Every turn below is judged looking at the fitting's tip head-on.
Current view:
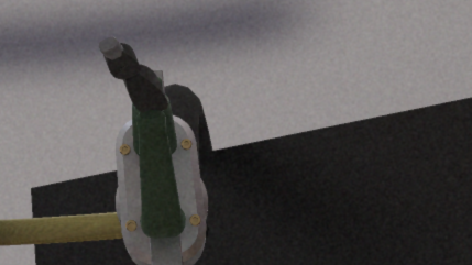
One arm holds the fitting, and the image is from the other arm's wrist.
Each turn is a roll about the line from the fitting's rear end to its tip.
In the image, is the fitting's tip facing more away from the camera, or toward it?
toward

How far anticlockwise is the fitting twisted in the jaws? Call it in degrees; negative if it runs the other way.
16
